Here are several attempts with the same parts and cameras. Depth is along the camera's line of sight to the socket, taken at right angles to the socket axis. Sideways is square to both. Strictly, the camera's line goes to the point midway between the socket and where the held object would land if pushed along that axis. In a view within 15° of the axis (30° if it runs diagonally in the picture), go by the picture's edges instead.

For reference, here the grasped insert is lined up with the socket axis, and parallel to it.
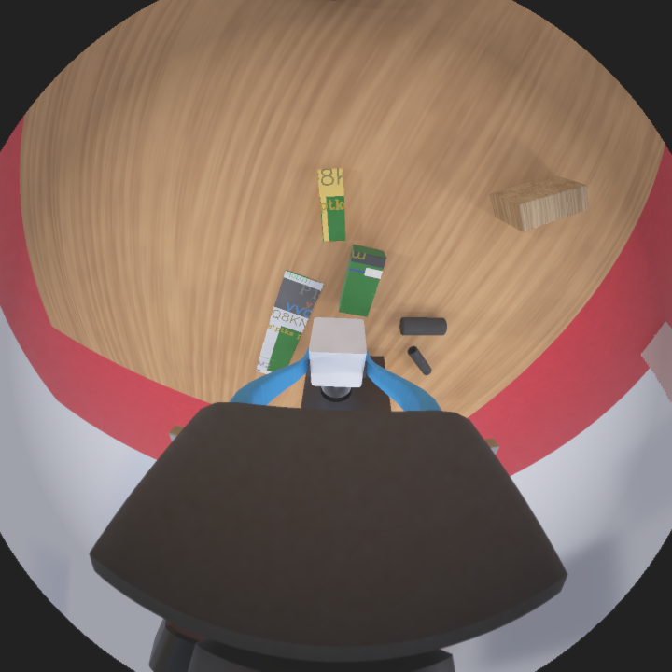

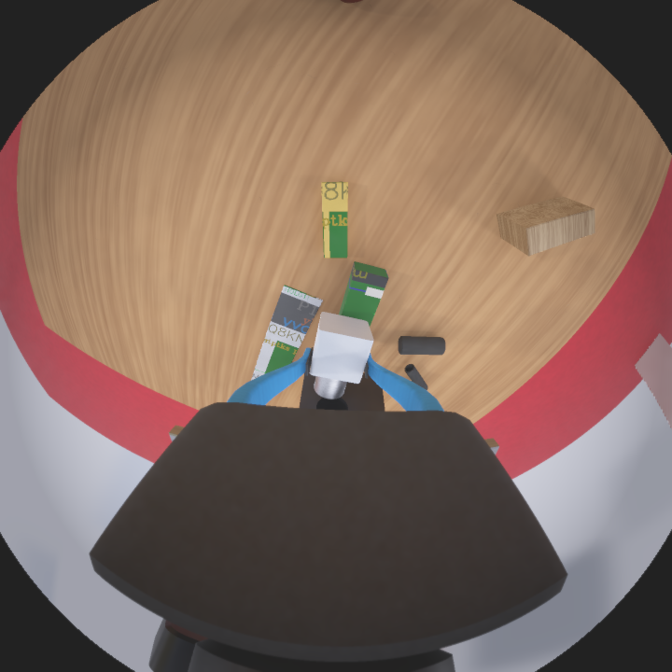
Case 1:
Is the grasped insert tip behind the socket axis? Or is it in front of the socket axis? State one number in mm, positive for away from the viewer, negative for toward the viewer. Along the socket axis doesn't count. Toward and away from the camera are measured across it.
+5.9
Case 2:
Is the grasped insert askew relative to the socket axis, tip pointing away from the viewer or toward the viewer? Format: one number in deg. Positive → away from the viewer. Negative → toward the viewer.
-15
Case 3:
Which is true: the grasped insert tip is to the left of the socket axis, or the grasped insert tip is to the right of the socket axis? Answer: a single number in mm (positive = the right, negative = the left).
-3.7
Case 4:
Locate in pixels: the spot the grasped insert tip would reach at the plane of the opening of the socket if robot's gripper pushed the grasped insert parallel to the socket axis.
[327, 401]

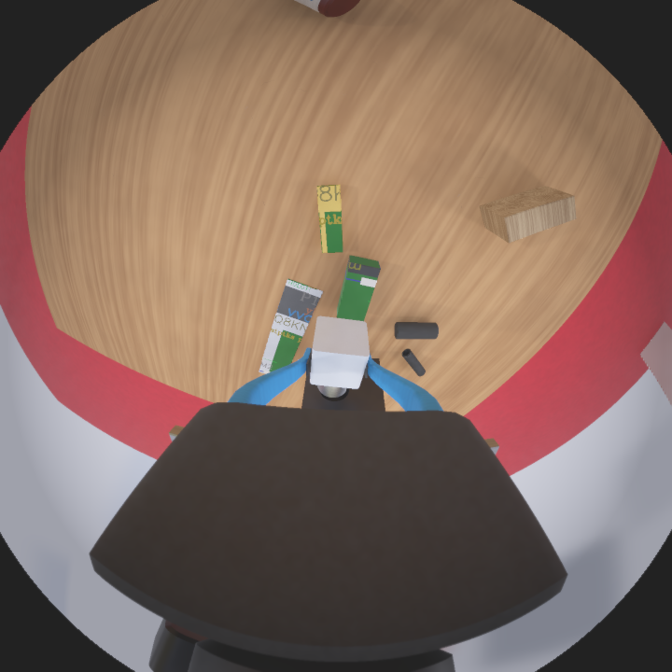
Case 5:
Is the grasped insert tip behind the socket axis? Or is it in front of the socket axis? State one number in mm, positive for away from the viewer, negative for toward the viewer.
-8.6
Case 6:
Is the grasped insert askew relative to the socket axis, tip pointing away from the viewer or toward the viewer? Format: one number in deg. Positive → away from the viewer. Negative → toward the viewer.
+1
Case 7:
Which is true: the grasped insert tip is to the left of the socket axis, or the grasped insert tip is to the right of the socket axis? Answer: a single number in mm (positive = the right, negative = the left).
-1.9
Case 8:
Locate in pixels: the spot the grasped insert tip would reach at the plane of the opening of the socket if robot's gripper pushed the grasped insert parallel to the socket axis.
[331, 397]

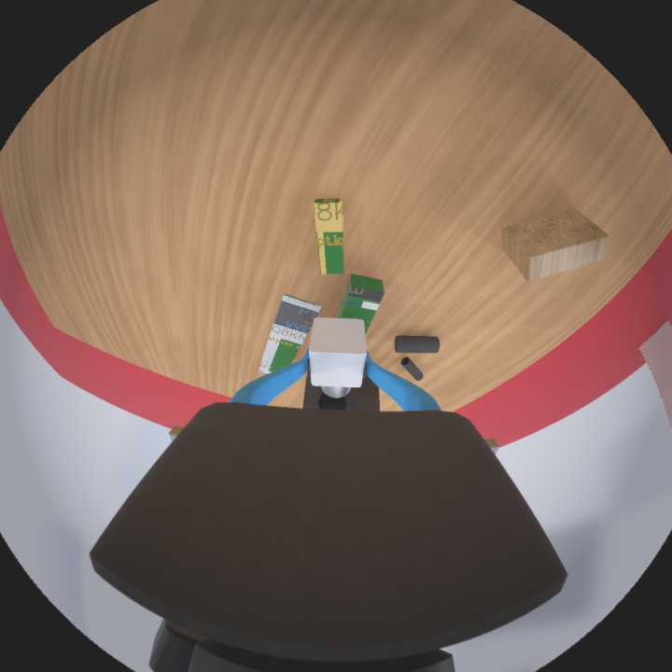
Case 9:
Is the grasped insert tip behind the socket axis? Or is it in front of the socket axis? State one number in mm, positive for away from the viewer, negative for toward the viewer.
+1.4
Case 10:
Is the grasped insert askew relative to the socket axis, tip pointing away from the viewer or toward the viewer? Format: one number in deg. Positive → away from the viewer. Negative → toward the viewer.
-10
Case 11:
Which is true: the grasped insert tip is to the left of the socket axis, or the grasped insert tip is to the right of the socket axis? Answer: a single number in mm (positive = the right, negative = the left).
+2.2
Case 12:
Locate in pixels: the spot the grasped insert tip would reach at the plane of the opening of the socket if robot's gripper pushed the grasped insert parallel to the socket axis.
[335, 401]

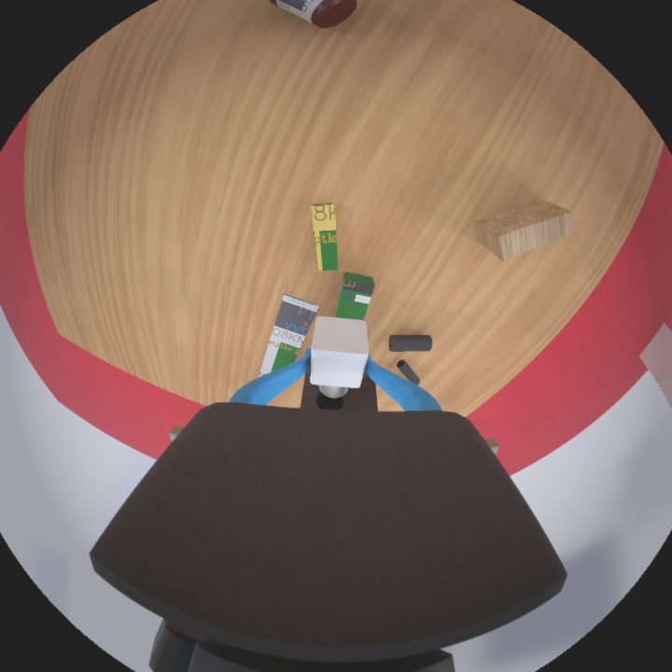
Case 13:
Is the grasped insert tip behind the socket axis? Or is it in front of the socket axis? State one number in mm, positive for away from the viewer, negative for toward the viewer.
-6.5
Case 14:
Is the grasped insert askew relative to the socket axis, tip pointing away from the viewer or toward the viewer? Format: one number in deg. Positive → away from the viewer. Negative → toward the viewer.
-1
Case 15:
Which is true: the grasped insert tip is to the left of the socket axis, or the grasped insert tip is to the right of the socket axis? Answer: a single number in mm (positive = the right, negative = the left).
+2.5
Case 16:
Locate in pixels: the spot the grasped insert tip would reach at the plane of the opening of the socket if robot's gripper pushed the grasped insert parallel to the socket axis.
[332, 406]

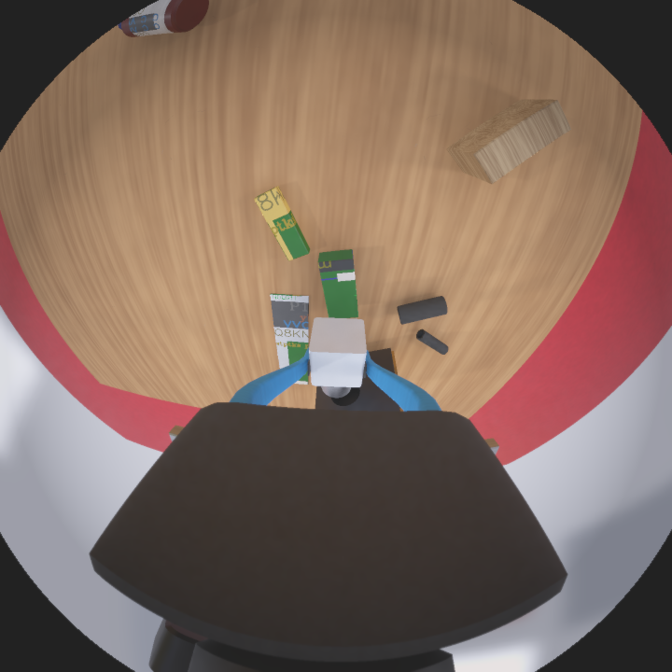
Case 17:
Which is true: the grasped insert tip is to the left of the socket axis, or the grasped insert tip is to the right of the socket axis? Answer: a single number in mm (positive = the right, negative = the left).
-3.9
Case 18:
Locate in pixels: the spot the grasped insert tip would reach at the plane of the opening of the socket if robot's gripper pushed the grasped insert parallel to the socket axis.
[340, 394]

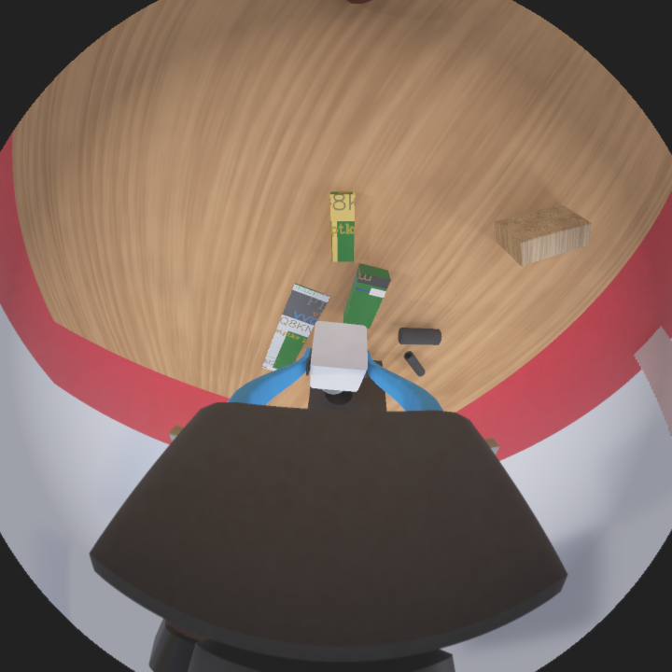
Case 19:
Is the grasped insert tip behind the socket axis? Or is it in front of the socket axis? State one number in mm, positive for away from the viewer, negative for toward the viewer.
-3.8
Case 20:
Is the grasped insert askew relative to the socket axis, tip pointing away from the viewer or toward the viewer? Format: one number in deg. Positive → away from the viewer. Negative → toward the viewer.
+7
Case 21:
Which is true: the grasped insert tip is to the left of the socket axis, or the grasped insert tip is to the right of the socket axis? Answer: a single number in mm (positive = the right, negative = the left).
-6.1
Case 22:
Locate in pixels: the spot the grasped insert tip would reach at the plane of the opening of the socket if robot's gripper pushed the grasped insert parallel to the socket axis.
[331, 395]

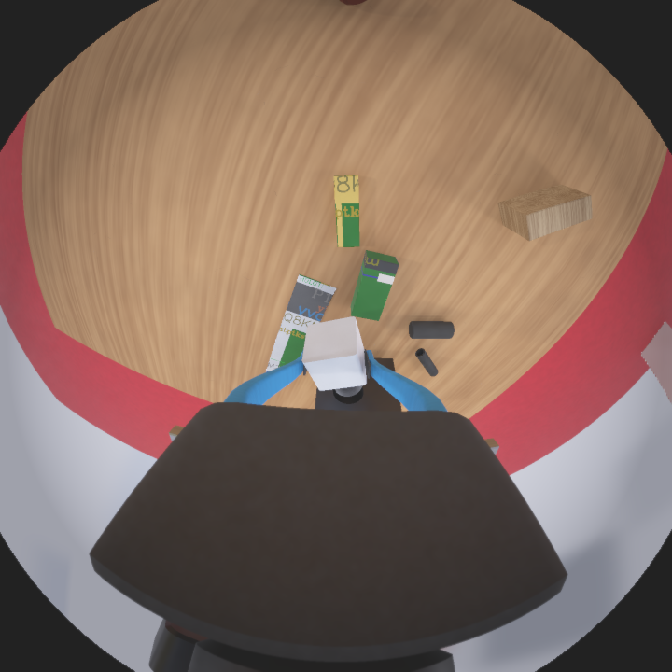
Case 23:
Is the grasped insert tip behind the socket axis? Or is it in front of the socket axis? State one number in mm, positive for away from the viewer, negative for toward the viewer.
+0.1
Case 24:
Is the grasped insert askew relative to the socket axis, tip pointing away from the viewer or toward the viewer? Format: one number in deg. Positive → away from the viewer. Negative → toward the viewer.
+6
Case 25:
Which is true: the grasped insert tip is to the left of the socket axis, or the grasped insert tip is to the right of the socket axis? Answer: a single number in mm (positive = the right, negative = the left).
0.0
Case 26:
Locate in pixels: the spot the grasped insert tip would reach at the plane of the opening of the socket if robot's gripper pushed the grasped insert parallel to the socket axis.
[348, 391]
